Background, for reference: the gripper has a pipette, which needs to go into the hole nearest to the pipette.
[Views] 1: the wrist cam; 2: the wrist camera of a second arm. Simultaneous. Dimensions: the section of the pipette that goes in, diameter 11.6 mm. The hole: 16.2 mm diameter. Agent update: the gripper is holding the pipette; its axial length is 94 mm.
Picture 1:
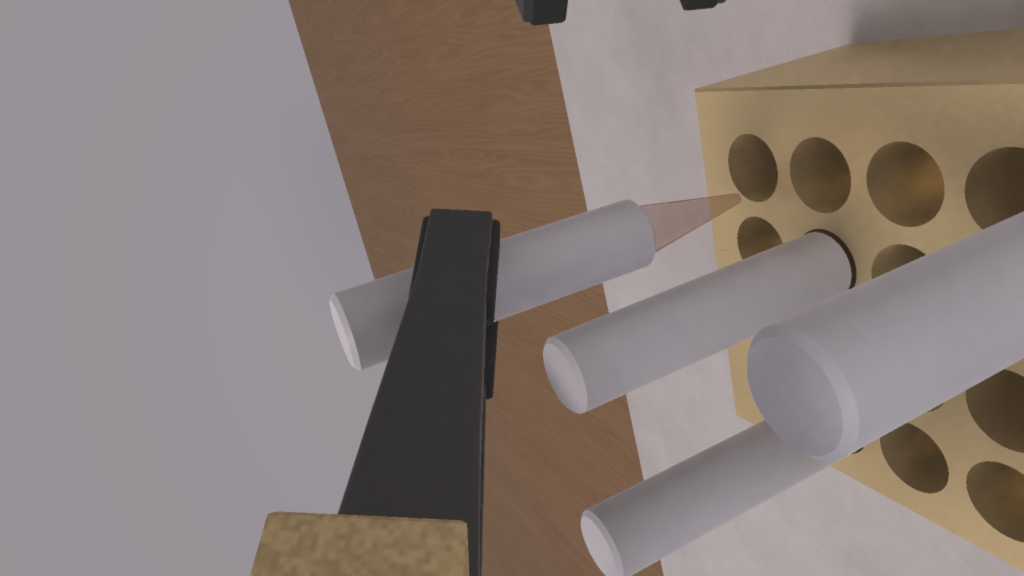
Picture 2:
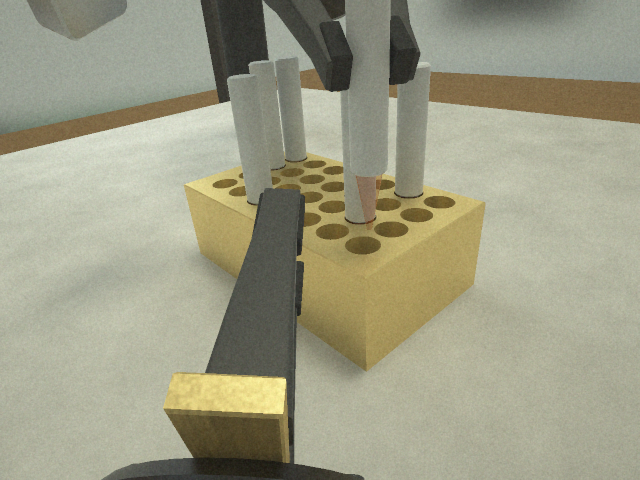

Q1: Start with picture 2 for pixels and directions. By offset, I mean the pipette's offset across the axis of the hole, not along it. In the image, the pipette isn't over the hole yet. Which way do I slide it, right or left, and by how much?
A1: Left, 3.0 mm
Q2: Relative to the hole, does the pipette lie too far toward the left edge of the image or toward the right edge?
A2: It lies too far toward the right edge.
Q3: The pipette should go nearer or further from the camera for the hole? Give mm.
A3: Nearer, 4.6 mm.
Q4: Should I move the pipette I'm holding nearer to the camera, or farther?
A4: I should move it nearer.
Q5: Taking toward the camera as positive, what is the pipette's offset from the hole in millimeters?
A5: -4.6 mm
